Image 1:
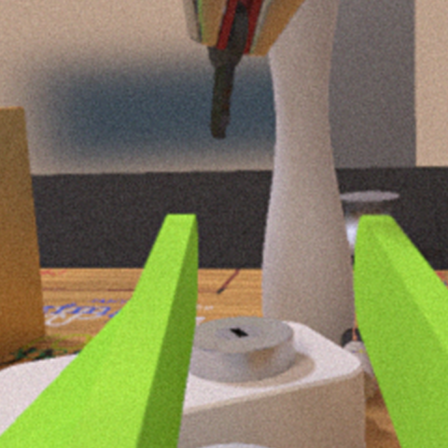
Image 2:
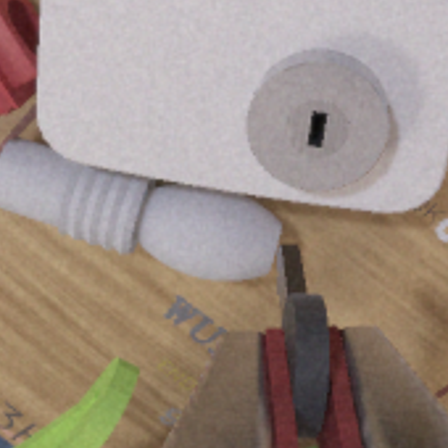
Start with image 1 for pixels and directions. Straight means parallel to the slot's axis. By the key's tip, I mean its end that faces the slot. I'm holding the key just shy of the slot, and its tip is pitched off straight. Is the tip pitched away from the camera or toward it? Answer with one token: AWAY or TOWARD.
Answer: TOWARD
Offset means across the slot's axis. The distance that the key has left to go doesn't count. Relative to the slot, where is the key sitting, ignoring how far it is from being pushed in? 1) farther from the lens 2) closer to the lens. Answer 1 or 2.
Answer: 1
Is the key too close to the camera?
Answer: No.
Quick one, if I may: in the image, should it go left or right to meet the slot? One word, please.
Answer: right
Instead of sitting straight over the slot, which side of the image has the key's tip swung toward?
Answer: Left
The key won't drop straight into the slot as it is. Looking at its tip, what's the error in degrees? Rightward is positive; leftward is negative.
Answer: -7.5°
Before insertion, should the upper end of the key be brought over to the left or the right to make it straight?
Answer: left
